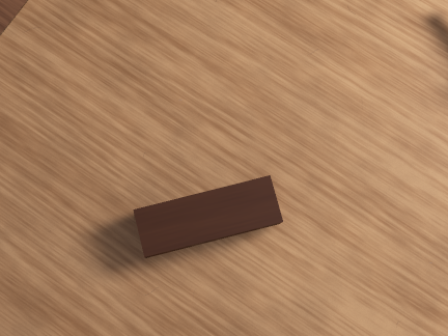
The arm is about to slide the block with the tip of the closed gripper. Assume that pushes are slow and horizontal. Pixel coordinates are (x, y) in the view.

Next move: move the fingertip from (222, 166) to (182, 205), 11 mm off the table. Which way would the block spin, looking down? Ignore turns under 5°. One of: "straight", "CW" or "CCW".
CCW
